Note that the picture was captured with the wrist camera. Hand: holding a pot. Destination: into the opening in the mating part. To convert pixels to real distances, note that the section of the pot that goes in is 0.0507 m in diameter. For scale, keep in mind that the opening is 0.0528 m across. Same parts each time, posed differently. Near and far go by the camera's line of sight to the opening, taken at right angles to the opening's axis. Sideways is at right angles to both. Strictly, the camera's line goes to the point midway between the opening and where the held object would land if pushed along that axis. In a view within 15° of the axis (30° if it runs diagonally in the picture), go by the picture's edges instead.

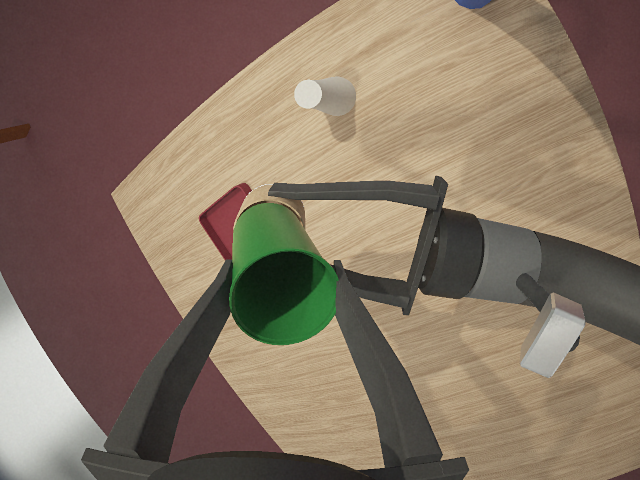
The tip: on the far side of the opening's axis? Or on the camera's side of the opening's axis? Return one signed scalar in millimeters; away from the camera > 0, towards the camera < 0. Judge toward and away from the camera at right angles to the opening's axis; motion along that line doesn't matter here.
-2.7
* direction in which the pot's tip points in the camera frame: [-0.23, -0.38, 0.90]
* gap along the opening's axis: 11.3 mm

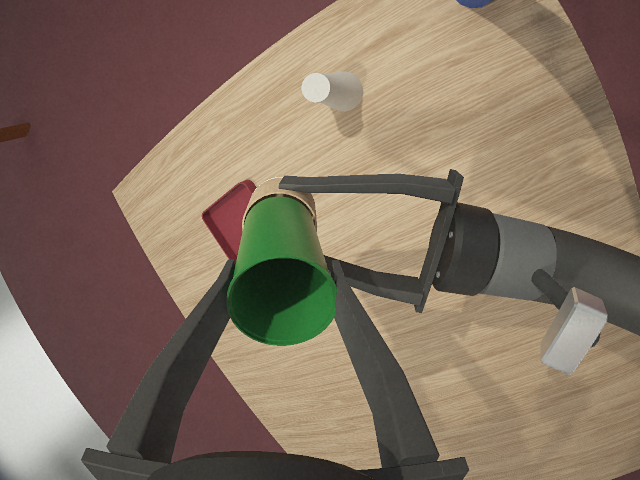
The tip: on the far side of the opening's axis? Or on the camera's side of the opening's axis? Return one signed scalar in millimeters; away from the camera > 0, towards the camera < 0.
0.1
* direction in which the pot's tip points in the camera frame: [-0.12, -0.46, 0.88]
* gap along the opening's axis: 3.2 mm

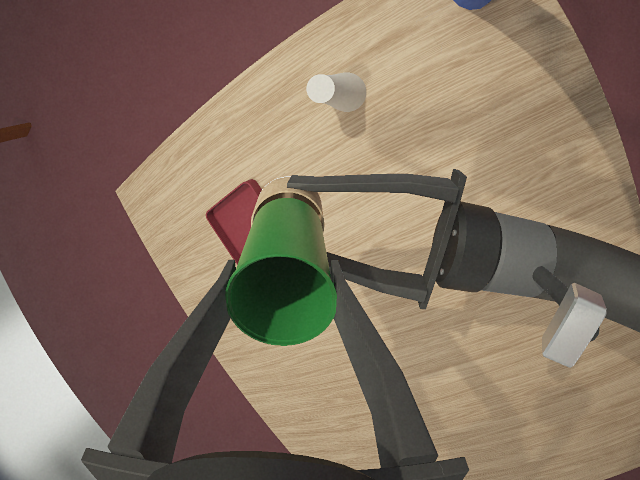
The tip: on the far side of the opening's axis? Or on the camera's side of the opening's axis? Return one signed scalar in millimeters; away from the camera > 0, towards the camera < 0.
0.0
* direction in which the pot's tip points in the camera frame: [-0.04, -0.44, 0.90]
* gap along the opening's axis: 9.2 mm

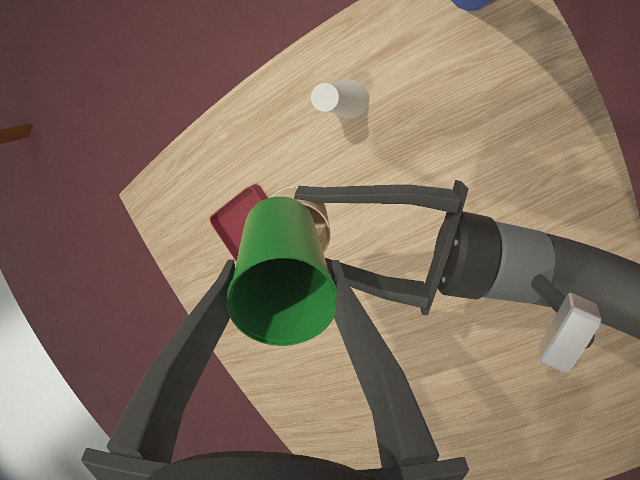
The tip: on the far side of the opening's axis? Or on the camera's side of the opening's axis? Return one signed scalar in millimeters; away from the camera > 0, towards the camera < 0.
-10.5
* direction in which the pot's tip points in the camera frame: [-0.11, -0.46, 0.88]
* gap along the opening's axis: 13.8 mm

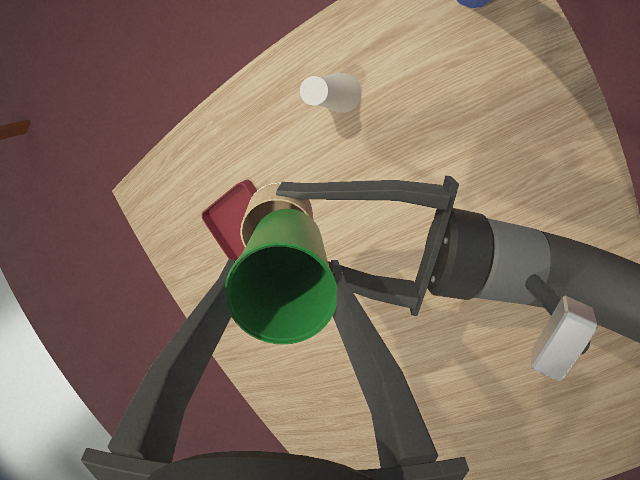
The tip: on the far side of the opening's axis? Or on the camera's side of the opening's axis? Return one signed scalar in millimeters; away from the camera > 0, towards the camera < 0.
3.2
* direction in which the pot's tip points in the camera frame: [-0.04, -0.31, 0.95]
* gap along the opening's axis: 6.2 mm

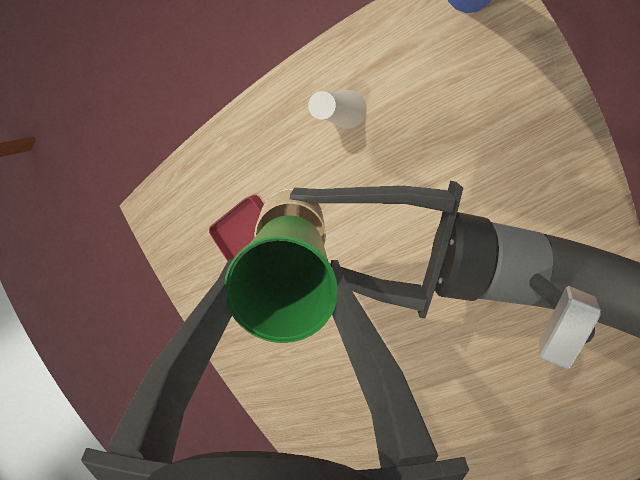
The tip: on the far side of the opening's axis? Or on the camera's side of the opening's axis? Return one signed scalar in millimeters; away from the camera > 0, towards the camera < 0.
4.2
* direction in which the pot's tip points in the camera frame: [-0.03, -0.23, 0.97]
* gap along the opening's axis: 15.1 mm

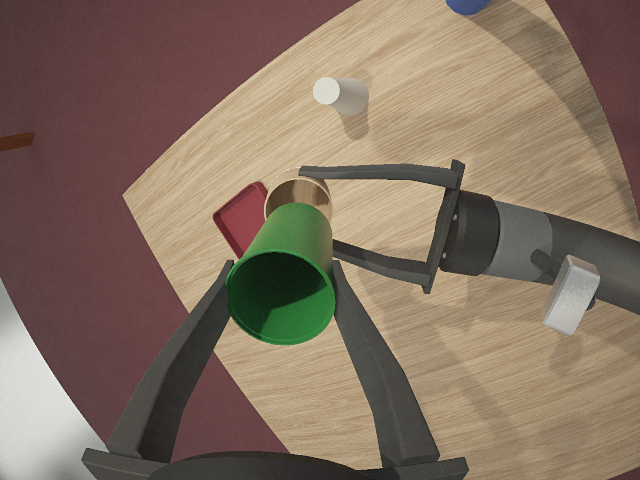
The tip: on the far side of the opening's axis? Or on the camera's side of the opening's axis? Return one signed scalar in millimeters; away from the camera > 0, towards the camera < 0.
8.8
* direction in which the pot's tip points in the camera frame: [0.05, -0.38, 0.92]
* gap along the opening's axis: 29.1 mm

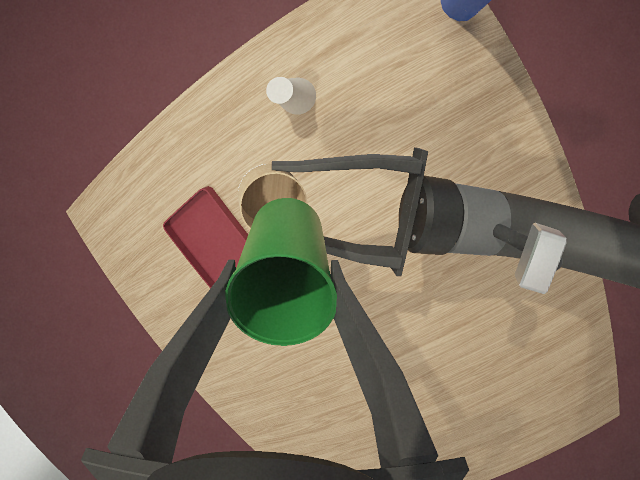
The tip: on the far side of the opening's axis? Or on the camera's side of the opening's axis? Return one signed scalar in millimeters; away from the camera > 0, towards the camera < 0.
9.8
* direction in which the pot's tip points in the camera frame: [-0.04, -0.44, 0.90]
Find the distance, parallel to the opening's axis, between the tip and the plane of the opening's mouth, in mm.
Unclear from this far: about 31 to 61 mm. A closer look would help.
